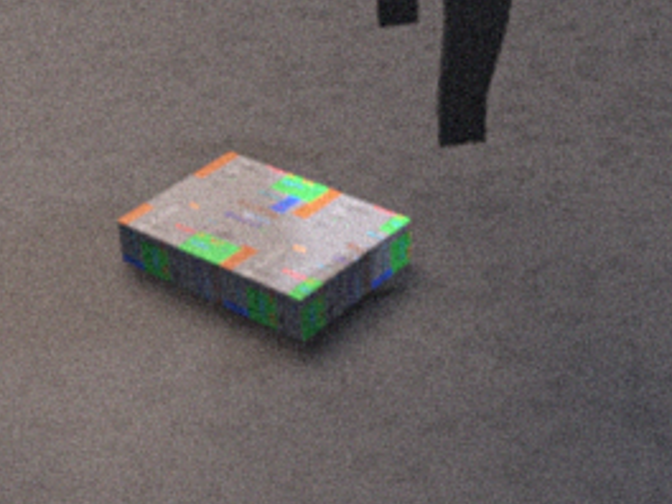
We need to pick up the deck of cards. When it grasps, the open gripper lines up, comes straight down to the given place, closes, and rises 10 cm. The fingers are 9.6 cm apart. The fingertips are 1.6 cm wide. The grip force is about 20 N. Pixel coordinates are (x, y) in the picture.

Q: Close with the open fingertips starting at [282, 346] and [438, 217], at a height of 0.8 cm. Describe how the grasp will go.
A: It's held firmly, and lifts cleanly.
